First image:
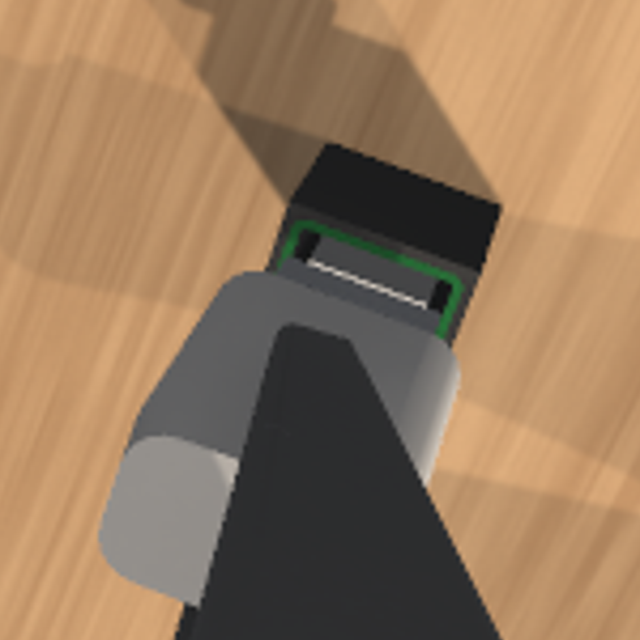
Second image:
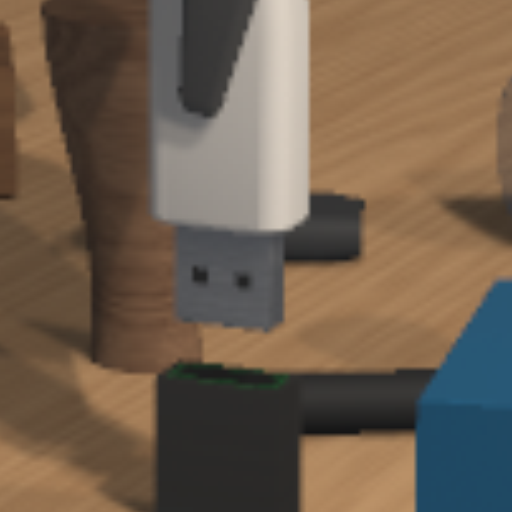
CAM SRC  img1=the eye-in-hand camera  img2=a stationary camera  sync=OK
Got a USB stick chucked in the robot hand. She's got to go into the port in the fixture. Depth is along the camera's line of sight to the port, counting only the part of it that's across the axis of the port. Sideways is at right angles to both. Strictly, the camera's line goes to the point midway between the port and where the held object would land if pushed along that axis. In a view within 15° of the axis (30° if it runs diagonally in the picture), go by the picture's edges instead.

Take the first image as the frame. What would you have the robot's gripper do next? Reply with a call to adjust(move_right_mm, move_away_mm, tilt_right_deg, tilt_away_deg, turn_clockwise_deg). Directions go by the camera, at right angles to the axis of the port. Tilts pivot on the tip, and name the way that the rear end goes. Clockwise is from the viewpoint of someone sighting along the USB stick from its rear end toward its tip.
adjust(0.0, 0.0, 0, 0, 0)
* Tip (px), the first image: (354, 310)
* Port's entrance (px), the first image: (367, 283)
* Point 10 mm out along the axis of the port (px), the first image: (347, 327)
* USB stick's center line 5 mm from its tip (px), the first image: (343, 333)
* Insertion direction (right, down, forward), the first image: [0.18, -0.36, 0.91]
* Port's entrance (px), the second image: (228, 375)
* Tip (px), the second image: (228, 321)
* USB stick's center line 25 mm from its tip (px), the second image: (229, 105)
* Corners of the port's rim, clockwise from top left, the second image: (172, 375), (187, 364), (285, 376), (270, 387)
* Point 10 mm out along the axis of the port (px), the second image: (228, 291)
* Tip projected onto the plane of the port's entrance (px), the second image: (228, 375)
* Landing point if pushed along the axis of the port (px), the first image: (367, 282)

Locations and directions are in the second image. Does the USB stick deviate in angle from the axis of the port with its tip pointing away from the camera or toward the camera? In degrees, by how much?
Toward, 0.1°
